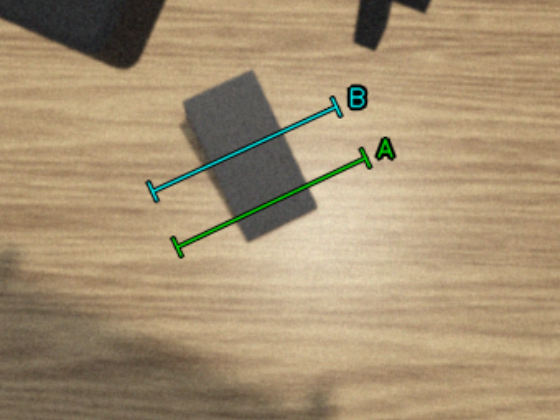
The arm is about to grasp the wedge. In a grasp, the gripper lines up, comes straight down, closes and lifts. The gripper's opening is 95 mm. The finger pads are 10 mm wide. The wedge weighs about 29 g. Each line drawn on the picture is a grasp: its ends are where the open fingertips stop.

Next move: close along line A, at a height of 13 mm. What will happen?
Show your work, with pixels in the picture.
Open fingertips: (177, 247) and (365, 158)
Way in: clear.
Between the pads: nothing. They close 6 mm short of it.
Answer: The fingers miss it, and close on air.
